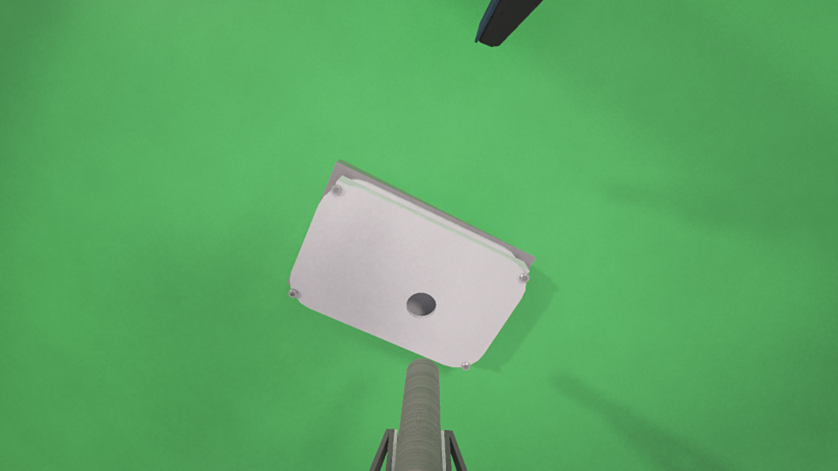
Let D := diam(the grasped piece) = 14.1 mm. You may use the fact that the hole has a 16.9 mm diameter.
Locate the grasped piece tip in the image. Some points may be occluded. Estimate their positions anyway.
(422,370)

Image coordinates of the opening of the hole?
(421,305)

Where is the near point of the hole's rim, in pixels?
(421,292)

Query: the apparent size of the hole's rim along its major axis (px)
30

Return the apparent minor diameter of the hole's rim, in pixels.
26

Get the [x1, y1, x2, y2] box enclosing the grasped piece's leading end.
[411, 359, 434, 380]

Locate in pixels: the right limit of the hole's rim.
(436,306)

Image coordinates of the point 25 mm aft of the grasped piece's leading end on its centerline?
(420,409)

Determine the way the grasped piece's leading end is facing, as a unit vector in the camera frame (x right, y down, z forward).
[0.04, -0.23, 0.97]

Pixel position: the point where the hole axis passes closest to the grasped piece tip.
(418,370)

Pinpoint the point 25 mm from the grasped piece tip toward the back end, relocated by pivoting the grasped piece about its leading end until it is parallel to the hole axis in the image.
(421,417)

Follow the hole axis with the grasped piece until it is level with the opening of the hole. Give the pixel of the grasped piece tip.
(424,306)

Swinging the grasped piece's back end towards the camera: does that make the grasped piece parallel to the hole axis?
no

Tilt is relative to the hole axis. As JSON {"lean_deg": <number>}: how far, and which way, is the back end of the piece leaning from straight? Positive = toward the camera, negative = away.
{"lean_deg": 8}

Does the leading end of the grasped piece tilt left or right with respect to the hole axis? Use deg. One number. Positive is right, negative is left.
+1

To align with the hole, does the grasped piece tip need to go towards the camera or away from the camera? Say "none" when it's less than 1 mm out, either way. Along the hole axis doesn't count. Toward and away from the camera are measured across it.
none
